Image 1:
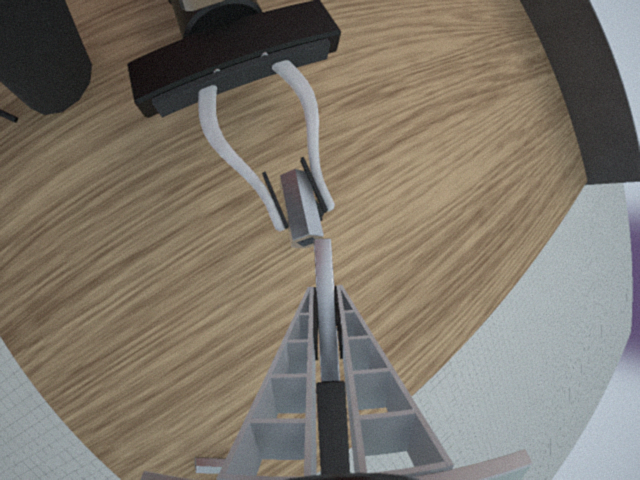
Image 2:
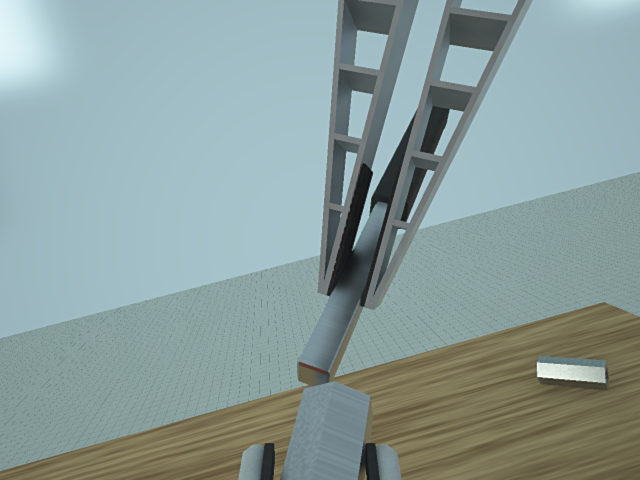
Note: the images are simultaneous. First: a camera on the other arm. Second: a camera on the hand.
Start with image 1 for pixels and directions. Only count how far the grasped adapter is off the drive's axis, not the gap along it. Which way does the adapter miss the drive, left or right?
left
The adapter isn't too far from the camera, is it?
Yes, it is.
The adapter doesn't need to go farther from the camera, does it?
No, it doesn't.
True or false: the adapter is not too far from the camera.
False
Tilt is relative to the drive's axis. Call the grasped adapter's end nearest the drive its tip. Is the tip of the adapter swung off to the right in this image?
Yes.
